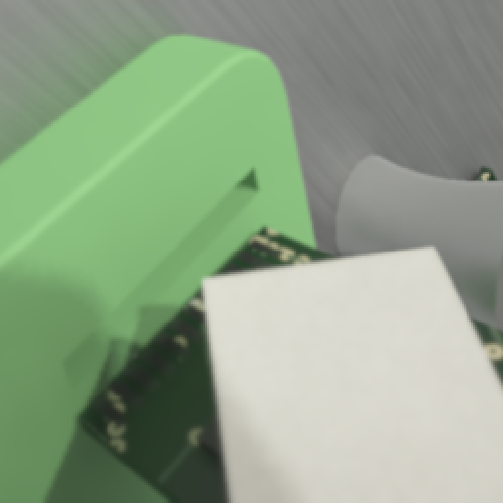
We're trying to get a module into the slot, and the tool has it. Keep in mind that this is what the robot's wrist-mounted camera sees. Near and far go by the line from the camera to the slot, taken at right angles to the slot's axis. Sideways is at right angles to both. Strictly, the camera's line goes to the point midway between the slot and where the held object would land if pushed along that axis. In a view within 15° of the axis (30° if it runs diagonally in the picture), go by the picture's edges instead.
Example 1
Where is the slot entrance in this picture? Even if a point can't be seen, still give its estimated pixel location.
(172, 267)
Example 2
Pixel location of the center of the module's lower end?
(179, 317)
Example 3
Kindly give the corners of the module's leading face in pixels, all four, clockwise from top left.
(262, 224), (265, 237), (80, 428), (76, 414)
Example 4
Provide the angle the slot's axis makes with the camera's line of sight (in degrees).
56°
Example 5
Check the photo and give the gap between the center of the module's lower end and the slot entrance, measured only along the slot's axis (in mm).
0.7 mm
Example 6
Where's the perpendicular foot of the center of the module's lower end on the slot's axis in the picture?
(178, 270)
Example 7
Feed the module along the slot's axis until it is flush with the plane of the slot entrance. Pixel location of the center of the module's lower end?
(173, 314)
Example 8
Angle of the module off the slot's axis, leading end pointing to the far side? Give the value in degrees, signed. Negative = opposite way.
+2
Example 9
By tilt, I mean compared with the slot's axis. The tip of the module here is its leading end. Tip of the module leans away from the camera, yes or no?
Yes
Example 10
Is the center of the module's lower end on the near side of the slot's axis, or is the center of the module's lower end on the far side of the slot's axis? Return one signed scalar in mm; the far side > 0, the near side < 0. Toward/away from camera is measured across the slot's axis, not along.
+3.1
